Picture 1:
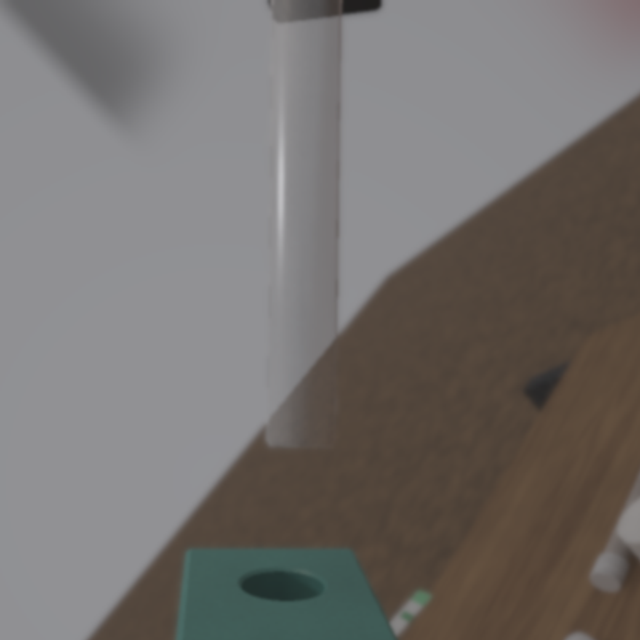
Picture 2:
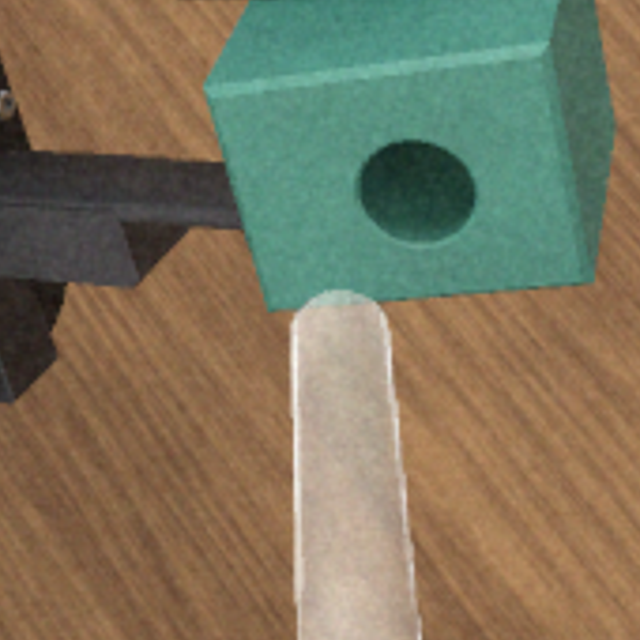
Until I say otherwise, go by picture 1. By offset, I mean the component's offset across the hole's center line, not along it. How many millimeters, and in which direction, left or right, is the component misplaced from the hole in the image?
2.5 mm, right
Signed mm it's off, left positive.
-2.5 mm
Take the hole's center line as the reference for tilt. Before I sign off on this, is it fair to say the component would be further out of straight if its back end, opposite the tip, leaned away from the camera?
Yes
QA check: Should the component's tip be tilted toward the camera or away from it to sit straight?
The tip should be tilted 13° away from the camera.
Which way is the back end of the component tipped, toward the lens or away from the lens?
Away from the lens
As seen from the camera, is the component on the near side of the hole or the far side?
near
